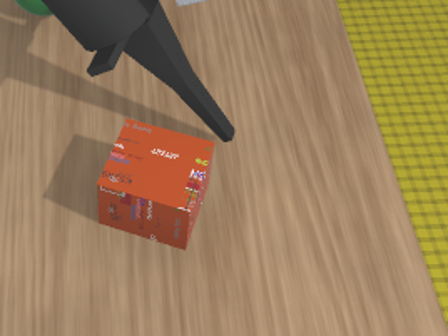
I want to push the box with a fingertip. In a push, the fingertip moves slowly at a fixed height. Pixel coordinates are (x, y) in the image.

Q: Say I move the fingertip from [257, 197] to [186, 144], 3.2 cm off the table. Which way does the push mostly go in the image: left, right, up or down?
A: left

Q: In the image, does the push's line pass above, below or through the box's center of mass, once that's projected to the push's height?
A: Above it

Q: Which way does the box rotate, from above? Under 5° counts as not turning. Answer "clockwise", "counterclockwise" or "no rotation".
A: counterclockwise
